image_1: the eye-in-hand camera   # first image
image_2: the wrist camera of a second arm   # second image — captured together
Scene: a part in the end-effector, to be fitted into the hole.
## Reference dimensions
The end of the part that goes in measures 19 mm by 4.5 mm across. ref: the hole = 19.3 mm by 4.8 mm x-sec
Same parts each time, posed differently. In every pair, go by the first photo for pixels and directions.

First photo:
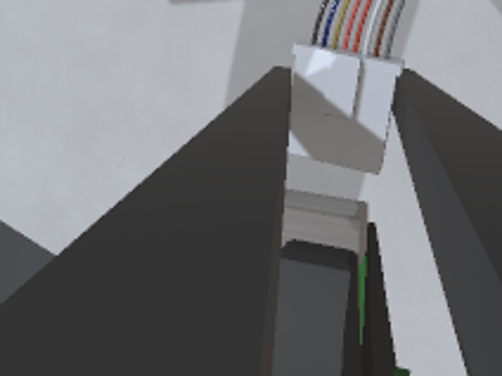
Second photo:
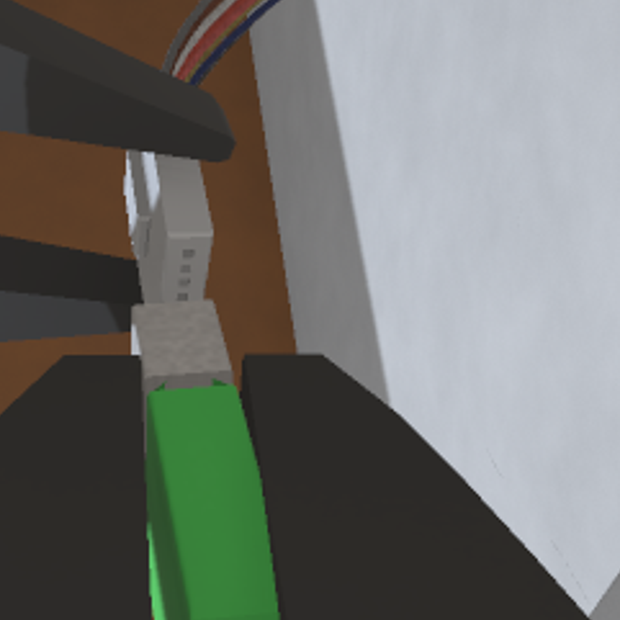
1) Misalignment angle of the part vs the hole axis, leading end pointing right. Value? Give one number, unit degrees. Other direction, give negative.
-6

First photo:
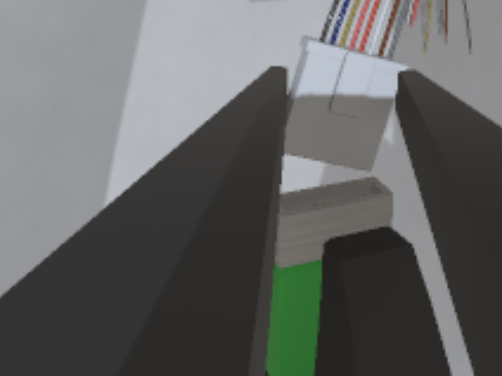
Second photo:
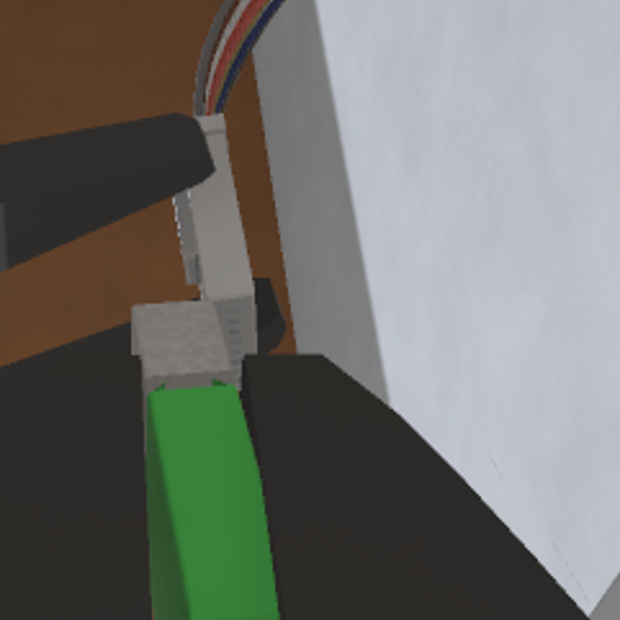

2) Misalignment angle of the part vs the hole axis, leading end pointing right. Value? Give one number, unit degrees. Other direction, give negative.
-16

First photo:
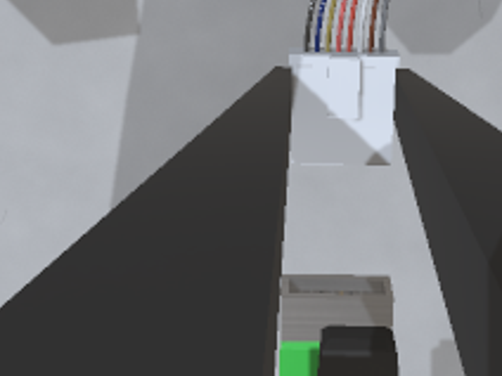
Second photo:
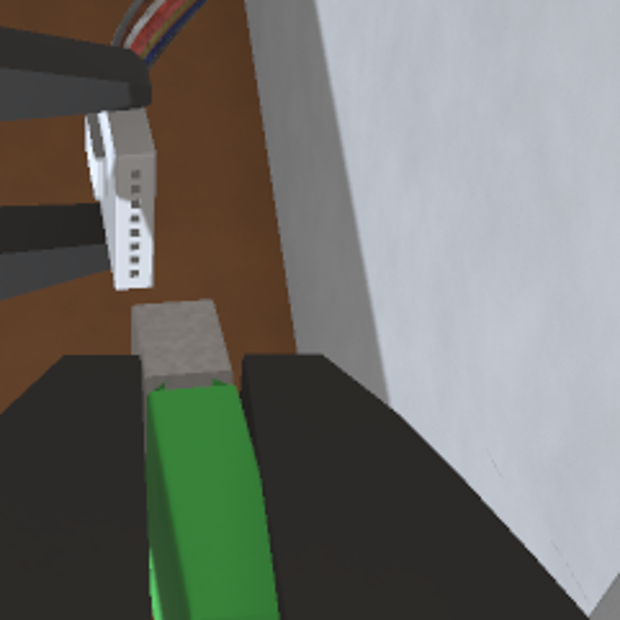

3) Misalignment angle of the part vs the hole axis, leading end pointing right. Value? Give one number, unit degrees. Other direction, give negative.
0

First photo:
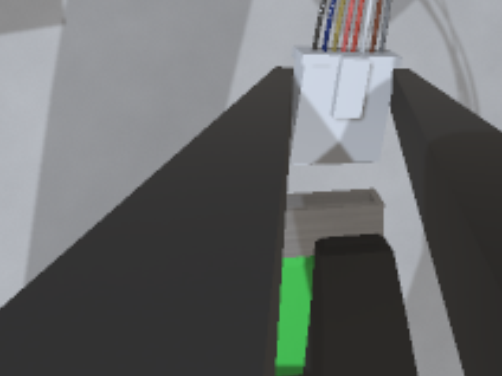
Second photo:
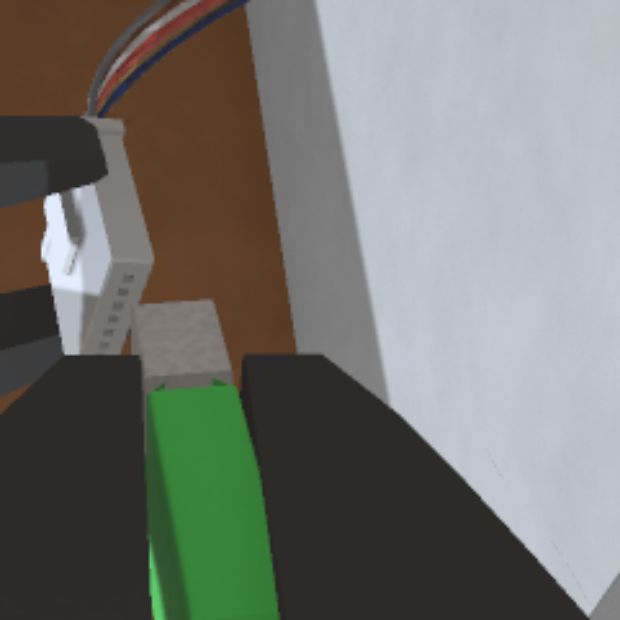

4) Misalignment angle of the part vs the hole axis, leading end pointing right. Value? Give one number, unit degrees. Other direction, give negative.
-8

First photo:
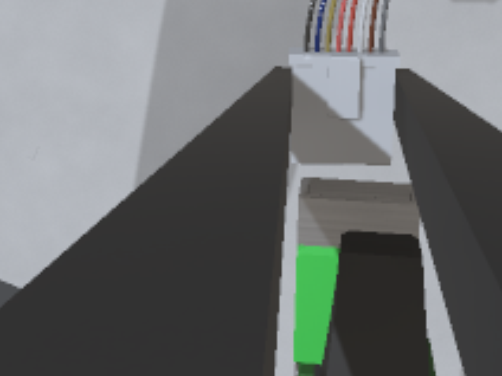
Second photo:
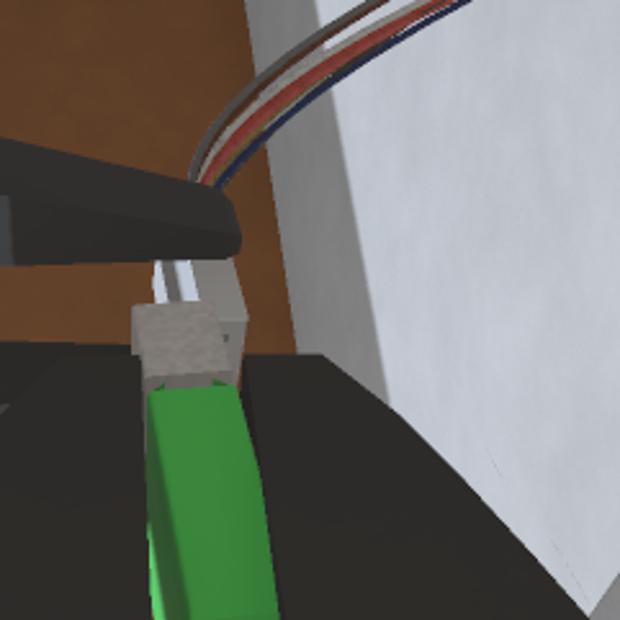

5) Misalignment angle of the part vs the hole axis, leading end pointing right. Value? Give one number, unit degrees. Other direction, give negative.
+1
